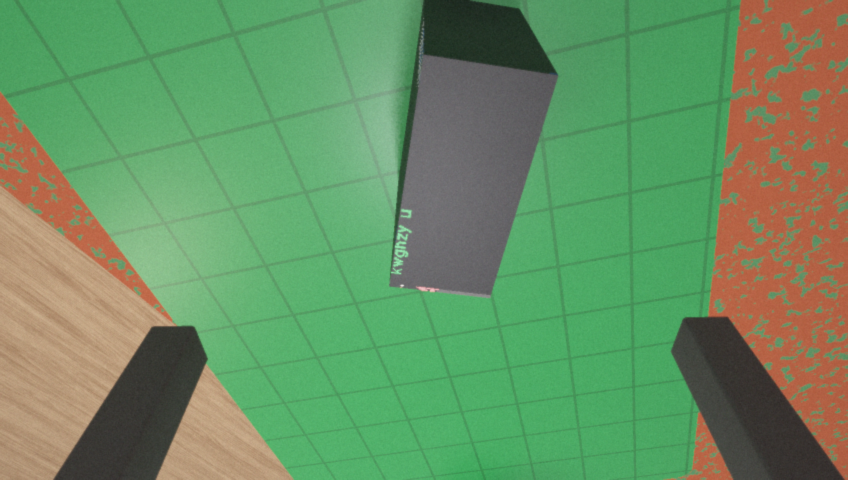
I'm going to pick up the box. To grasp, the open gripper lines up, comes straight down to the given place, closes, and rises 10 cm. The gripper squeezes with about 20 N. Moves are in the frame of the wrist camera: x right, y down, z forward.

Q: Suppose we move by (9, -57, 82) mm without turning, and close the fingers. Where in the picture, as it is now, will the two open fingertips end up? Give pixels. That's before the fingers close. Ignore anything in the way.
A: (319, 144) and (591, 138)

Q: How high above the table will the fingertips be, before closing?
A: 38 mm

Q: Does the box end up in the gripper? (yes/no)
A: yes

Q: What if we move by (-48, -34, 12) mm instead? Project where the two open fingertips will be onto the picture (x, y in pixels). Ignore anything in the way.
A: (17, 187) and (440, 177)

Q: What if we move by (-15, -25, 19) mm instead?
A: (172, 228) and (575, 220)

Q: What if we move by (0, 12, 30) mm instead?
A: (248, 367) and (622, 361)

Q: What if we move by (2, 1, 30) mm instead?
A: (255, 323) and (628, 317)

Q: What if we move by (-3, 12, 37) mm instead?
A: (247, 359) and (601, 354)

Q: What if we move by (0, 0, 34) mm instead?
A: (253, 319) and (615, 312)

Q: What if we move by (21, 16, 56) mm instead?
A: (343, 358) and (658, 353)
